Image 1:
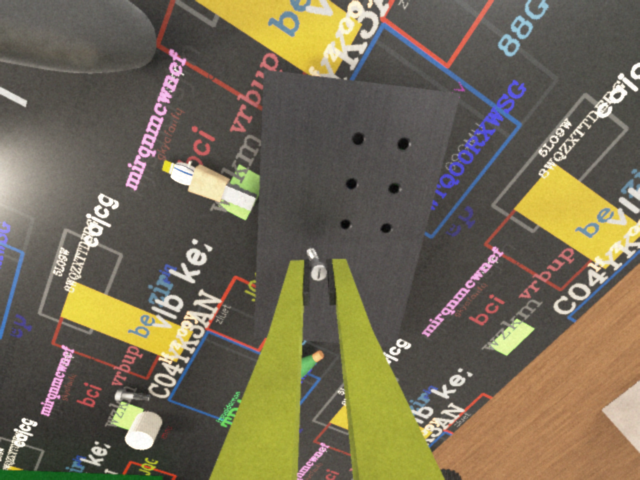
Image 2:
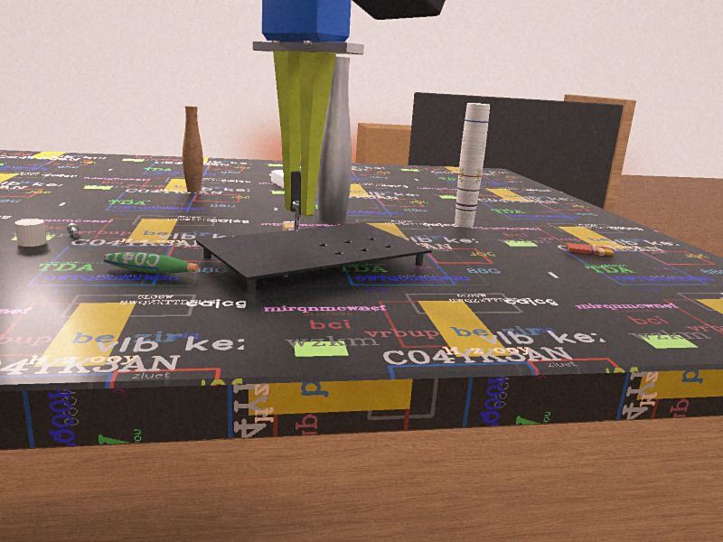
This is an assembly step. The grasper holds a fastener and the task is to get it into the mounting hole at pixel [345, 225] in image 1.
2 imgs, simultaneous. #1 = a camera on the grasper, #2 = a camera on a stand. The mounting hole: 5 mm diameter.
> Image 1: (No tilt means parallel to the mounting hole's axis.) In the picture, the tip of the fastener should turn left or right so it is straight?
right
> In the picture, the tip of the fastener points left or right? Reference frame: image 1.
left
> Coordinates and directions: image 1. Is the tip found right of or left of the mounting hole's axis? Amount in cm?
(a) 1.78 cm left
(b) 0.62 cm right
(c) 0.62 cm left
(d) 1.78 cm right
a
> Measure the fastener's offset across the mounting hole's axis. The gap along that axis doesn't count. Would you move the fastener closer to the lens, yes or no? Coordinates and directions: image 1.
Yes
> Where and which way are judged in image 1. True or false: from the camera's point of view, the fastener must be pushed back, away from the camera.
False
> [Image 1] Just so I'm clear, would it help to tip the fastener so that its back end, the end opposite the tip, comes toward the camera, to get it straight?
Yes
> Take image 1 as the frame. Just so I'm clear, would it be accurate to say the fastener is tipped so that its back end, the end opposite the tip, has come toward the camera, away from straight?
No
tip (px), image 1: (311, 251)
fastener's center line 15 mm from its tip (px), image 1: (317, 267)
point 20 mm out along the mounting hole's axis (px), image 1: (349, 242)
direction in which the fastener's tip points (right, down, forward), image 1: [-0.19, -0.44, 0.88]
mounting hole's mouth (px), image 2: (322, 244)
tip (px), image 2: (296, 229)
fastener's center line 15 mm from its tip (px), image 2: (298, 209)
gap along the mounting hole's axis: 0.79 cm
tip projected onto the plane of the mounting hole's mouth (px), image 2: (295, 240)
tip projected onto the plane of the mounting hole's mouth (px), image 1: (311, 244)
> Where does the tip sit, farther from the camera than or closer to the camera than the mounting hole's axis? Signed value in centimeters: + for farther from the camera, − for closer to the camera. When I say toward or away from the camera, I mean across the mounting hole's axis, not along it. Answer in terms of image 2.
+0.75
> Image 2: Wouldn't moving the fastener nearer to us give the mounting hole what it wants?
Yes
